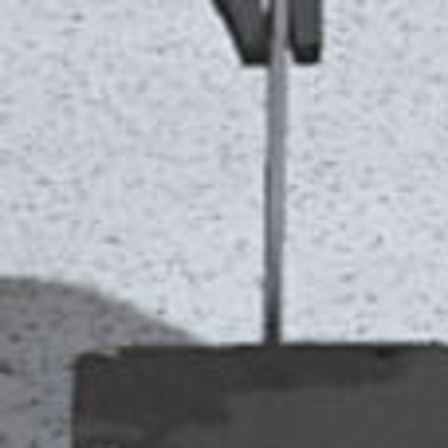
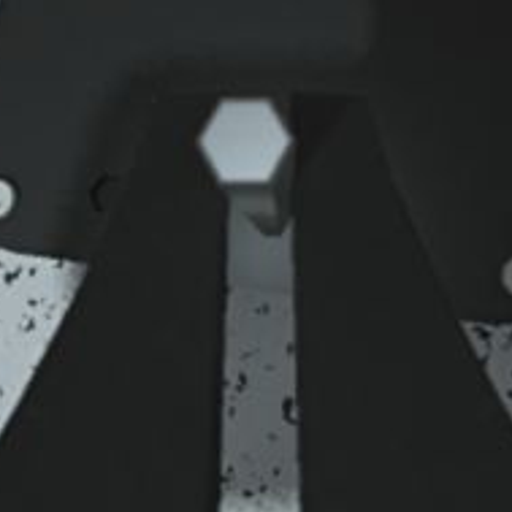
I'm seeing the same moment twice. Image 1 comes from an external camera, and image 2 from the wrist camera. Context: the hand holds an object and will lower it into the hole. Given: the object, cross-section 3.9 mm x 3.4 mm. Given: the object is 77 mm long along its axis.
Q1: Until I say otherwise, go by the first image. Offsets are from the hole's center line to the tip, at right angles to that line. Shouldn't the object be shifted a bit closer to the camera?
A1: No

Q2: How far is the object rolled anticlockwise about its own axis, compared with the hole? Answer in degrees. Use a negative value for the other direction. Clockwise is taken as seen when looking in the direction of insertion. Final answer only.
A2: 8

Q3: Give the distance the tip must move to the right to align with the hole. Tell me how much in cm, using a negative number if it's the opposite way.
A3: 1.9

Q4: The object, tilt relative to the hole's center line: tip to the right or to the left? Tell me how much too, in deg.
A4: left, 1°
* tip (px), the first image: (272, 345)
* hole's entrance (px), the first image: (384, 353)
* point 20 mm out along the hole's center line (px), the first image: (385, 240)
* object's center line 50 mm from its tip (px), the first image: (277, 56)
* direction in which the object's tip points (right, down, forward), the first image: [-0.04, 0.95, 0.30]
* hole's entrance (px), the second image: (108, 194)
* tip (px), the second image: (272, 220)
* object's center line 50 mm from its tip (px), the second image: (261, 189)
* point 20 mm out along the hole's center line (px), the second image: (77, 183)
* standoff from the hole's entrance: 0.2 cm
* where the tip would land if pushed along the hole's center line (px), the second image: (272, 221)
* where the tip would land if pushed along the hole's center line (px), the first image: (272, 355)
